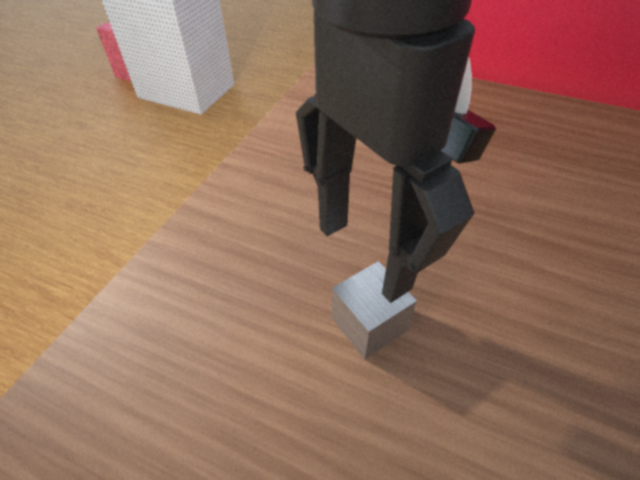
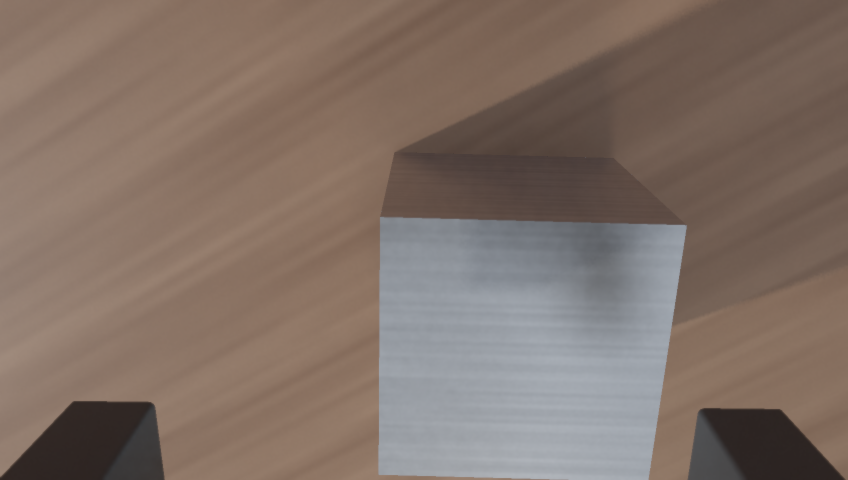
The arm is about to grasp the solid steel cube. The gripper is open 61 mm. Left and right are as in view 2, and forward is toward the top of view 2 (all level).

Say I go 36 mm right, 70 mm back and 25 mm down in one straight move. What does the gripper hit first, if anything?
Nothing
